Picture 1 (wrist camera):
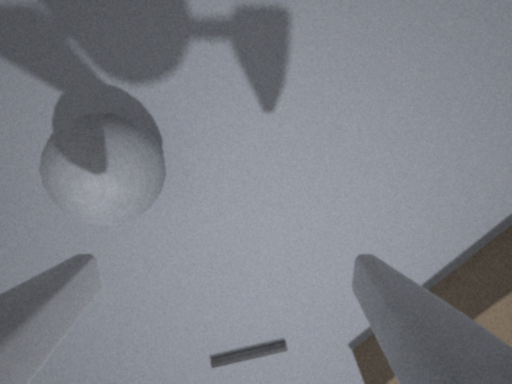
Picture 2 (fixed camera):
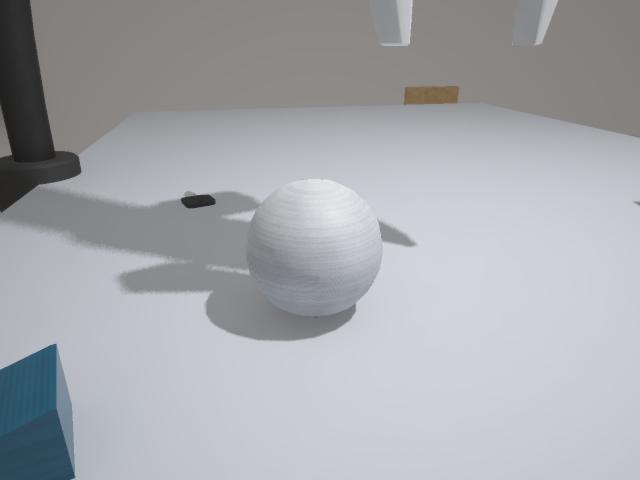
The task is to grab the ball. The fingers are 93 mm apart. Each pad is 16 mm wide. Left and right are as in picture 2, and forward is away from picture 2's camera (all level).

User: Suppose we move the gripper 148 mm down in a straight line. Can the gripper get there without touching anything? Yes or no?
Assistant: No
